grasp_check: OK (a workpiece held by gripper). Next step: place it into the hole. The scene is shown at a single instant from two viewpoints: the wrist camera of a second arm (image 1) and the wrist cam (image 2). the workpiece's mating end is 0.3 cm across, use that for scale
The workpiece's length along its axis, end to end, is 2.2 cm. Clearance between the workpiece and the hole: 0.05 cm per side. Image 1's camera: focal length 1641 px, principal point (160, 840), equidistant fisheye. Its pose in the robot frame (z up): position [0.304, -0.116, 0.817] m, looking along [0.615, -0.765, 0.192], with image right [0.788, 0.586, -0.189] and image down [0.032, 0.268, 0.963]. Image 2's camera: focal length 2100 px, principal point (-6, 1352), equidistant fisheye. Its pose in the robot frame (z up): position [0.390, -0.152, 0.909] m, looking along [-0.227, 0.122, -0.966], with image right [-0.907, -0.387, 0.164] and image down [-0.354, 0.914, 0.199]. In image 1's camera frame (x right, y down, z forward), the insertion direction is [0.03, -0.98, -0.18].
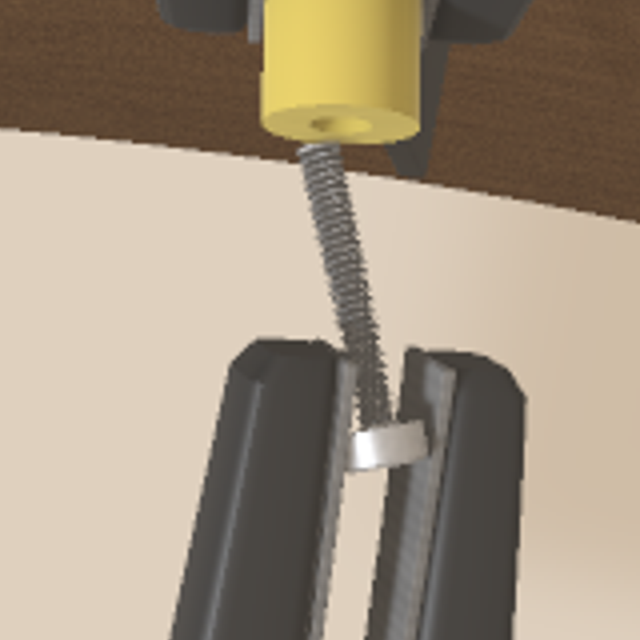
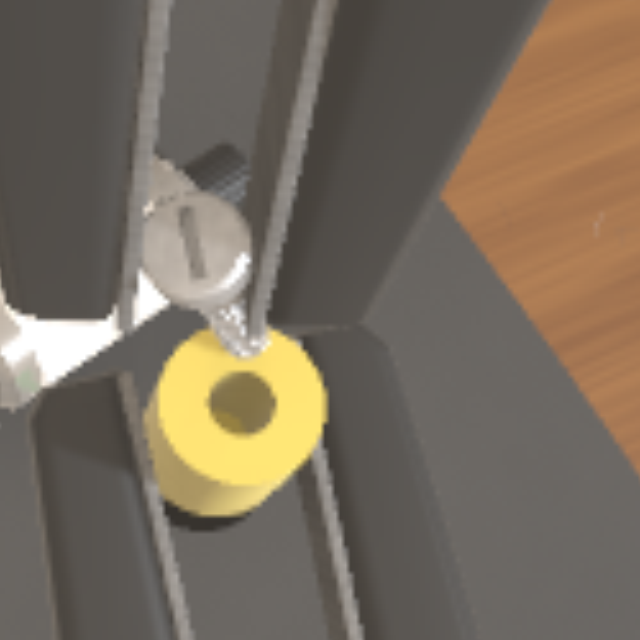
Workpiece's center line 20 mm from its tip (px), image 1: (381, 440)
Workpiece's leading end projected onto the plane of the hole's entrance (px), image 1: (317, 139)
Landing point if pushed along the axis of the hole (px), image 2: (244, 337)
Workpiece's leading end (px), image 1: (317, 146)
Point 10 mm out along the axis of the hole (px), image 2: (265, 370)
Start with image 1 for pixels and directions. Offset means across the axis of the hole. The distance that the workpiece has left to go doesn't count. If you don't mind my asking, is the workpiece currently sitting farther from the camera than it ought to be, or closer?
farther
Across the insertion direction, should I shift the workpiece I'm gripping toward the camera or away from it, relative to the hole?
I should shift it toward the camera.
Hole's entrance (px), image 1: (341, 125)
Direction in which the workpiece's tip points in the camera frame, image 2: [0.23, -0.25, 0.94]
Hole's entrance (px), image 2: (242, 403)
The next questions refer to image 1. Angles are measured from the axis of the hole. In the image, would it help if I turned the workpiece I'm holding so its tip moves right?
Yes
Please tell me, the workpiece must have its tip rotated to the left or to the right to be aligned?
To the right.
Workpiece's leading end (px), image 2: (245, 336)
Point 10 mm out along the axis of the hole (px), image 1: (338, 277)
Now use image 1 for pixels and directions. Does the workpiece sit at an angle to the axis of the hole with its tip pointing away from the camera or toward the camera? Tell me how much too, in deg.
Toward, 5°
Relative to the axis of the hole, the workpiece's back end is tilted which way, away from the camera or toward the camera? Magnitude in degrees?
Away, 5°
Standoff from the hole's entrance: 0.5 mm
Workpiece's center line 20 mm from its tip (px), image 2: (197, 251)
